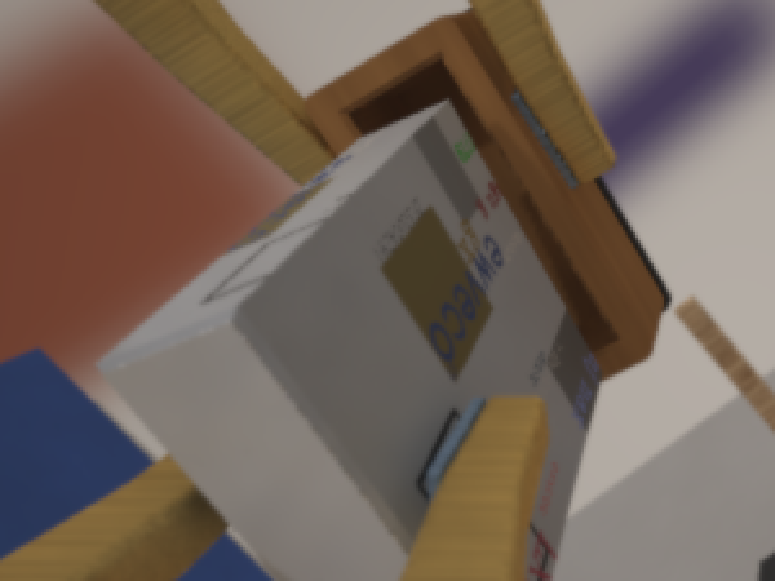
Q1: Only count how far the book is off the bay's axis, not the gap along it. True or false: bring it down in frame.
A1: False
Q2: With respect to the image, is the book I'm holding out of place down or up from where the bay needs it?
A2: down
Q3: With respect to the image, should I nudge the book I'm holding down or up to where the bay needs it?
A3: up
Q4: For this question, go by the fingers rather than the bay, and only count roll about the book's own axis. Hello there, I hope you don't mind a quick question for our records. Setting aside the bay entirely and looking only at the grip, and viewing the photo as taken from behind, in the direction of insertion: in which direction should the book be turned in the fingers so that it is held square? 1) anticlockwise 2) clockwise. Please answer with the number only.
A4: 2
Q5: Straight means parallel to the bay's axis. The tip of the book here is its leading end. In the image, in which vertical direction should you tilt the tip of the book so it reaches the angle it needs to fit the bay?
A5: Down
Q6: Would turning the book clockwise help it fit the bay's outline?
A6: No.
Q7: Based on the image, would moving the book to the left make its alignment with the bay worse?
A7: No
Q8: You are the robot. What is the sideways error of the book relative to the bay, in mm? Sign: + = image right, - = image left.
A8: +2.0 mm
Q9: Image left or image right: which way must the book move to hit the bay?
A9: Image left
